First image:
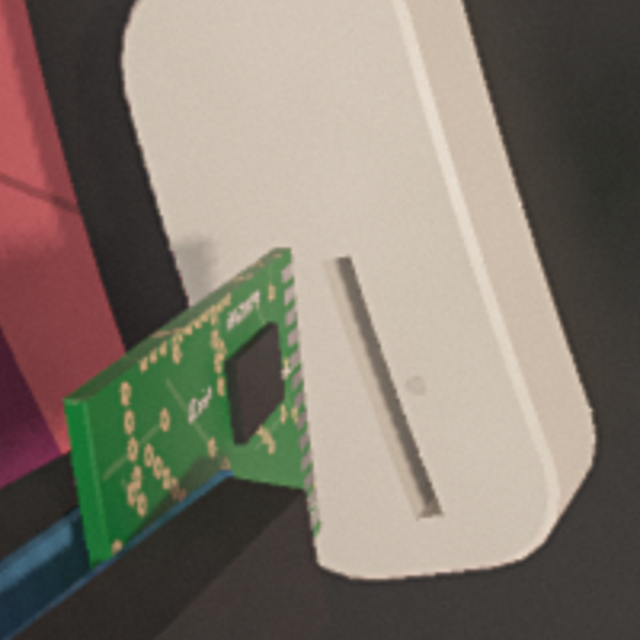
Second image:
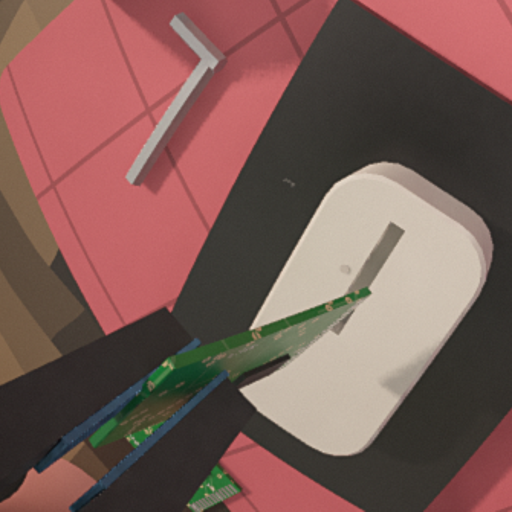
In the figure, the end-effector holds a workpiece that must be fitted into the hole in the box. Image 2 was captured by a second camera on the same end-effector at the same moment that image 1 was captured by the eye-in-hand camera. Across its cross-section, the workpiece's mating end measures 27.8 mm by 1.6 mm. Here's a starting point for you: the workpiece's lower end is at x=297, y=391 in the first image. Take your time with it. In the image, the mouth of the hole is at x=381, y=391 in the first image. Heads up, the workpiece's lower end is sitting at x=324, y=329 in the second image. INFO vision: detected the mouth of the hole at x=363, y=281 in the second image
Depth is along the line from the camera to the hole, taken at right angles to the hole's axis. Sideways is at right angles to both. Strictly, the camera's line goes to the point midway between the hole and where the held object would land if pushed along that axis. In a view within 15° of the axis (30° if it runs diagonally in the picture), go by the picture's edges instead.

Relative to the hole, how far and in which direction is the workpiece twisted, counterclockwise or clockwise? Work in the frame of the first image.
It's twisted 14° clockwise.
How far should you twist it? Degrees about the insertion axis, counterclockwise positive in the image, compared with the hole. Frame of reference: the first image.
+14
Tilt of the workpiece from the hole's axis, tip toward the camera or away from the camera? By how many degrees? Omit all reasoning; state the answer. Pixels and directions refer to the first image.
13 degrees away
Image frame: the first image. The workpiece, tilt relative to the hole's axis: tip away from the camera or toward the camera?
away
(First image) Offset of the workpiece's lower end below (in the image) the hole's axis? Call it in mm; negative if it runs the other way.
-5
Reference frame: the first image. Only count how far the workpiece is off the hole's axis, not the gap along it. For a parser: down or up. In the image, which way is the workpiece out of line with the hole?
up
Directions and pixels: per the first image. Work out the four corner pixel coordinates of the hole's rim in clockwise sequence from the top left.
x=321, y=261, x=349, y=255, x=444, y=515, x=415, y=519
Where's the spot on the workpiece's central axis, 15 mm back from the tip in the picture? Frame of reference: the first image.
x=254, y=443
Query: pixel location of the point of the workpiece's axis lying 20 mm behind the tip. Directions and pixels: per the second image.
x=258, y=357
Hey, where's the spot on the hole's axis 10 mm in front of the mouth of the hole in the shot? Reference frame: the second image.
x=348, y=297
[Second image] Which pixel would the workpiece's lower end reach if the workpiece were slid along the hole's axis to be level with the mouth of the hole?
x=349, y=300
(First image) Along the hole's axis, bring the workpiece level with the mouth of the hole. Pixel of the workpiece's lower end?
x=365, y=340
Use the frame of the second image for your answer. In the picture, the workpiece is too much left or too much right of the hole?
Too much left
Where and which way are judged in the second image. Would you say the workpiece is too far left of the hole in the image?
Yes
